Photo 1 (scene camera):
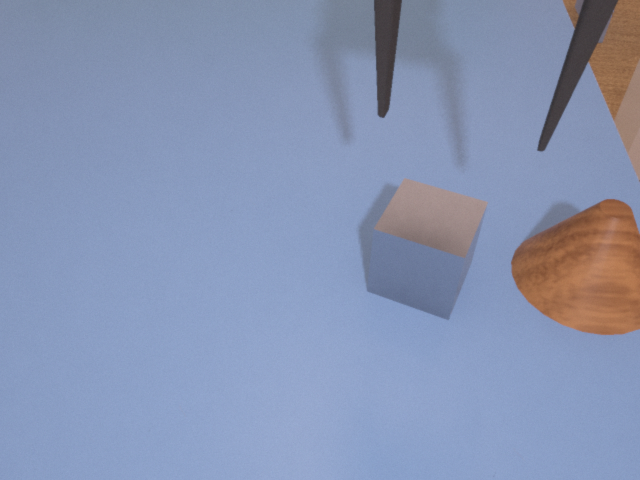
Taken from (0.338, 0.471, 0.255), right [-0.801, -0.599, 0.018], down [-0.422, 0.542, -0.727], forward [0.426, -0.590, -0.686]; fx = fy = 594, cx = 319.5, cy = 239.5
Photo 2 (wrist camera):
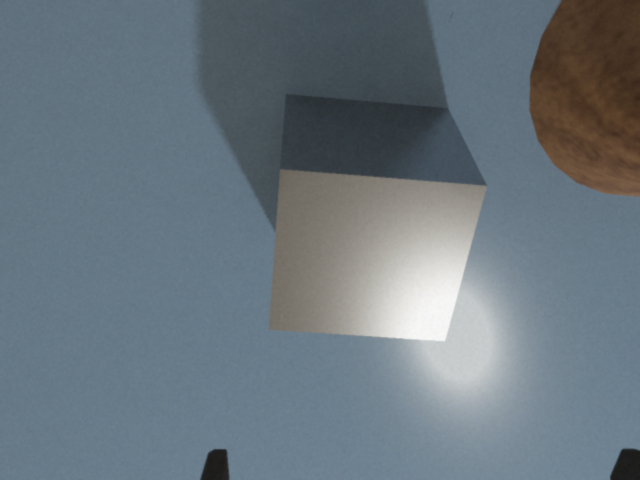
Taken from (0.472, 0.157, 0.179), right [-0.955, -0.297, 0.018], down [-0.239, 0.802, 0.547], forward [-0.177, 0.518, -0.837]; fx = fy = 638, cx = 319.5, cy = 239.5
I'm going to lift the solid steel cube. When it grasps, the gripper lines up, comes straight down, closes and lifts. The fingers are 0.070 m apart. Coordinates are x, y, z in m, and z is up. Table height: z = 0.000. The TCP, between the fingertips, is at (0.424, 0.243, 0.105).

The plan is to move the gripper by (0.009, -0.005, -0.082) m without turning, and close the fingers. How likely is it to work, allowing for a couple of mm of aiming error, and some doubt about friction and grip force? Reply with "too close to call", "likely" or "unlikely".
likely

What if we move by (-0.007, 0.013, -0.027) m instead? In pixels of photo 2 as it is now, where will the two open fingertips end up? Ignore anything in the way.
(256, 405) and (562, 405)

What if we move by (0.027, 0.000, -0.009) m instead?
(86, 396) and (467, 397)

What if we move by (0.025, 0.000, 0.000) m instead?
(83, 438) and (488, 437)
